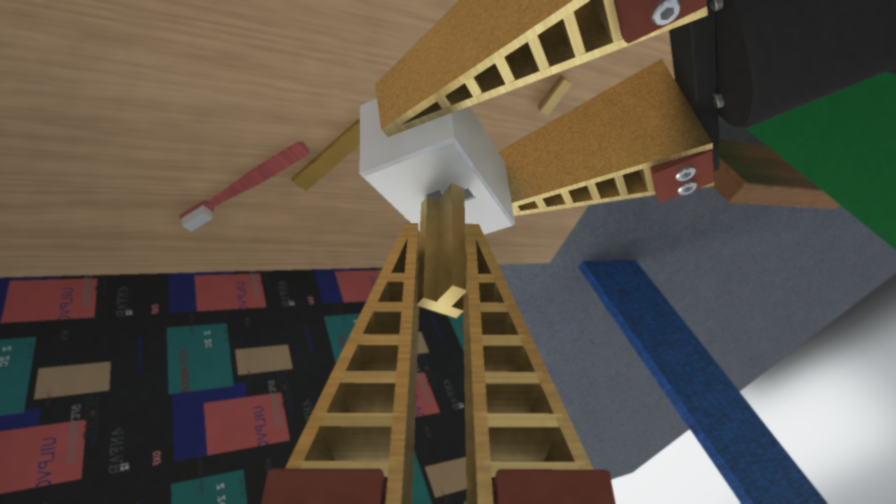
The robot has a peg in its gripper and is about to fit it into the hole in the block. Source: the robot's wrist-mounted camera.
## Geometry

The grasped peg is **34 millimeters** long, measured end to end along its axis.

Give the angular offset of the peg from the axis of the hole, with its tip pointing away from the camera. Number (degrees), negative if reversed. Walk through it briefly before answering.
If it were straight, the peg would be seen about 54° from end-on
It's seen about 44° from end-on
Its back end leans 54 - 44 = 10° closer to the camera, so its tip points farther from the camera
=> 10
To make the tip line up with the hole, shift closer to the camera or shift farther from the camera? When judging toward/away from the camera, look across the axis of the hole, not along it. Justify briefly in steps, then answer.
Tip at (447, 198), hole at (452, 199)
Gap along the axis ≈ 2.1 mm
Pushed straight in, it lands at (447, 192)
Its miss has a component of 8.1 px closer to the camera
Scale that way ≈ 2.12 px/mm
Offset = 8.1 / 2.12 = 3.8 mm
=> farther
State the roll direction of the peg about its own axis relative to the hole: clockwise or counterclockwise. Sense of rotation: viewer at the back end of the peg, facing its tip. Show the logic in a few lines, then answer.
Across its tip, its midline runs from (430, 190) to (464, 205)
Matched to the hole, that would run from (438, 184) to (456, 210)
So it's rolled about 34° counterclockwise
=> counterclockwise
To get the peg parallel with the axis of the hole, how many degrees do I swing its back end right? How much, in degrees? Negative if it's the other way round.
4
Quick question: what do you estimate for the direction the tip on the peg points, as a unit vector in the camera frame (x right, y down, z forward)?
[0.00, -0.76, 0.65]
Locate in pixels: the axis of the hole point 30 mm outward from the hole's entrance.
(462, 295)
